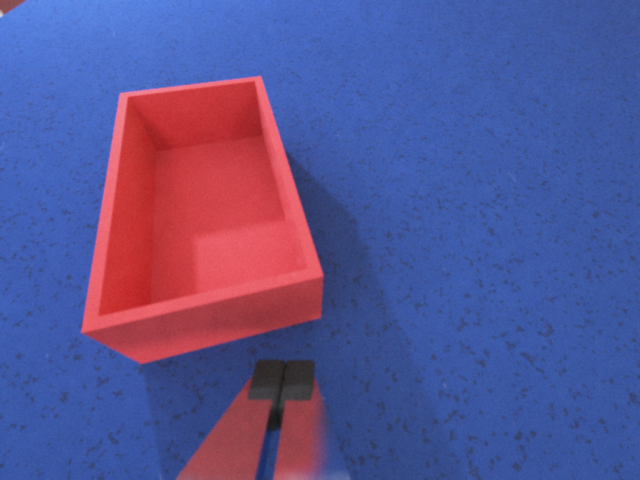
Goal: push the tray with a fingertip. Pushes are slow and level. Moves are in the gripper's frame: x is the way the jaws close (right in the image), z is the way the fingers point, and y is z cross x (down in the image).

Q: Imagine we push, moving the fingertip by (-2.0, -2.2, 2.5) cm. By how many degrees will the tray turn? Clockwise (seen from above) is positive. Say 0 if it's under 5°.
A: 0

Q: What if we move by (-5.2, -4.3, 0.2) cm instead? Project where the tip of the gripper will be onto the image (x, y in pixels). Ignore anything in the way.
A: (121, 245)

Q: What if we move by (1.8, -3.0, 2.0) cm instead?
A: (337, 268)
